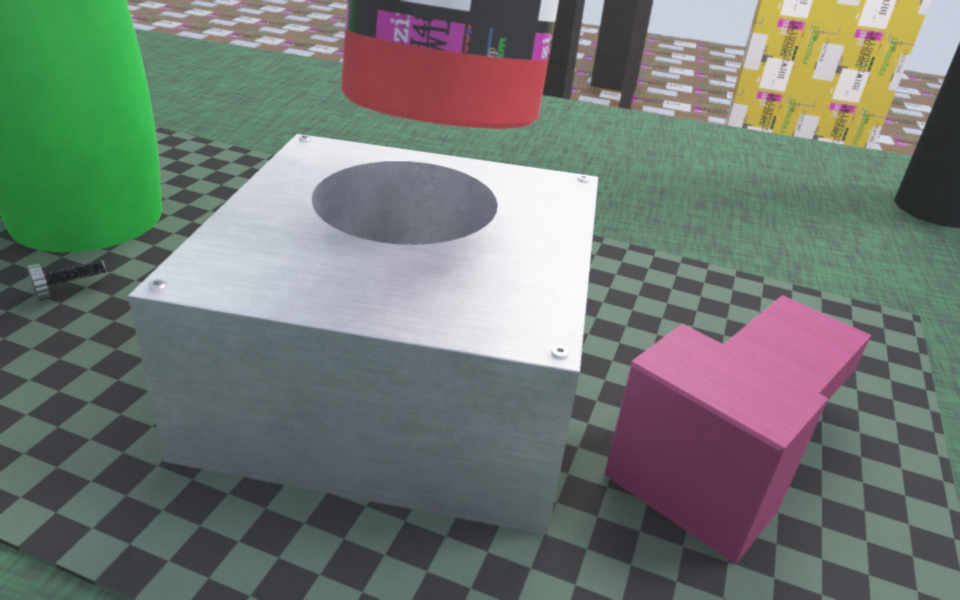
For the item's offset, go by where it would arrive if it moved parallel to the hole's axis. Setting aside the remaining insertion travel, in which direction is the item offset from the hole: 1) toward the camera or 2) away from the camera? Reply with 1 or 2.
1
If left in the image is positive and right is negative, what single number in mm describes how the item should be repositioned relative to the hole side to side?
+10 mm
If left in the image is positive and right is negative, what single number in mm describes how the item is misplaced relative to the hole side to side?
-10 mm
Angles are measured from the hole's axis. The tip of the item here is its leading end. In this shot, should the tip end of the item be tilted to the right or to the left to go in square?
It should be tilted to the right.
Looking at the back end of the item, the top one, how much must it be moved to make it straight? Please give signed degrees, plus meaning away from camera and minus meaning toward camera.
-11°
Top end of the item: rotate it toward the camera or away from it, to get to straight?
Toward
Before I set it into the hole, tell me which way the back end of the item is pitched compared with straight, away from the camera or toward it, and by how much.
Away from the camera by 11°
